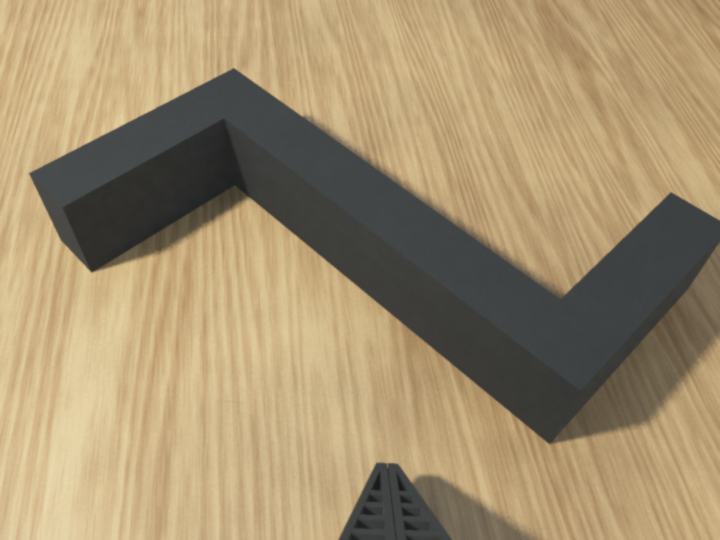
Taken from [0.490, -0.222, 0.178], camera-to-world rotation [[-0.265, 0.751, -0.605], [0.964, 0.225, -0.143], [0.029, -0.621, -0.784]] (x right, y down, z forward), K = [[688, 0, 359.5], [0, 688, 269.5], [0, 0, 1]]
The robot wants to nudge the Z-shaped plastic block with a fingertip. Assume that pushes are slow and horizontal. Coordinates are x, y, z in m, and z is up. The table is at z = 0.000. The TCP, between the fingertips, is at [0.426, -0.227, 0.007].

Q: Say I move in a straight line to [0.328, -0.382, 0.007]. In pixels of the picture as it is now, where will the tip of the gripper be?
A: [43, 129]

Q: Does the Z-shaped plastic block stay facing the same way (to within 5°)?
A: No

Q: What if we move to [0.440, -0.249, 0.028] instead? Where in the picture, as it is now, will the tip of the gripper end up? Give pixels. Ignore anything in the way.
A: [278, 491]

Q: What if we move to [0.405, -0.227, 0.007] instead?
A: [404, 420]
